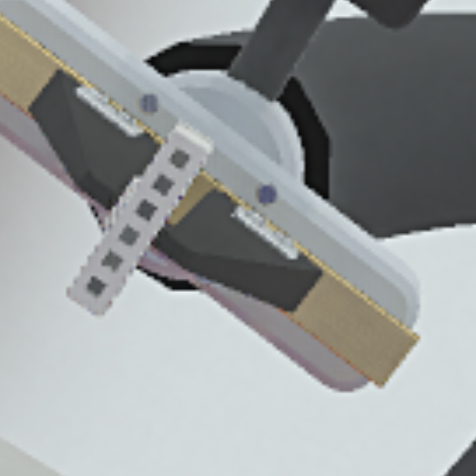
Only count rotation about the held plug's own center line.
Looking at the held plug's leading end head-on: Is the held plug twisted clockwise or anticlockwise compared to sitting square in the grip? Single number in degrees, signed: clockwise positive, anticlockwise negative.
-4

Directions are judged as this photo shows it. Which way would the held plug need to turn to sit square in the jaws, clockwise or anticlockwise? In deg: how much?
clockwise, 4°
